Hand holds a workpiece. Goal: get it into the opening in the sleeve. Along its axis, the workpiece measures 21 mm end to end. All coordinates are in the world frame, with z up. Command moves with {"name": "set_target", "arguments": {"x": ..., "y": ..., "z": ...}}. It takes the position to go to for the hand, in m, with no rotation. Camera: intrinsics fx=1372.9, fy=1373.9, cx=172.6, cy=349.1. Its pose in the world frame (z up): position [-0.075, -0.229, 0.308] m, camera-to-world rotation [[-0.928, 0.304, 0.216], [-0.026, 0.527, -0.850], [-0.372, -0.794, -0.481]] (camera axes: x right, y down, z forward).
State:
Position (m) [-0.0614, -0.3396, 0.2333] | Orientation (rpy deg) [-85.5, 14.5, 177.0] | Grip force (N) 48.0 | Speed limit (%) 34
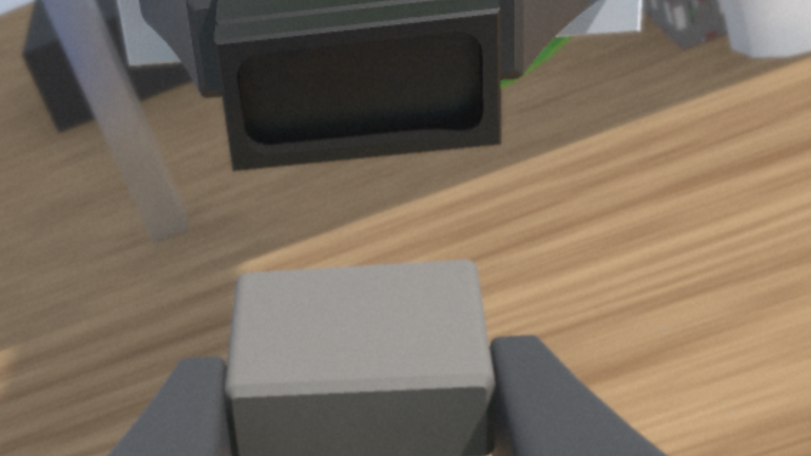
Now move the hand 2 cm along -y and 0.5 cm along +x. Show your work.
Now at [-0.0614, -0.3396, 0.2333]
Move by [0.0050, -0.0200, 0.0000]
x: -0.0614 + 0.0050 = -0.0564
y: -0.3396 - 0.0200 = -0.3596
z: 0.2333 + 0.0000 = 0.2333
Answer: {"name": "set_target", "arguments": {"x": -0.0564, "y": -0.3596, "z": 0.2333}}
